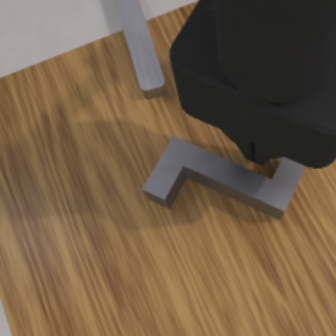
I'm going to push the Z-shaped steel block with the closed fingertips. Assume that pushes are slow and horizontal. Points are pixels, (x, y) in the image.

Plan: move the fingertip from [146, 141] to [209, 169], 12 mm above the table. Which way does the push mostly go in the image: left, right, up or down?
right

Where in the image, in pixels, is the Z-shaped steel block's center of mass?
[227, 178]

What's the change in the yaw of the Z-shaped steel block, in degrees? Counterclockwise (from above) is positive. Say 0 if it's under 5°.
0
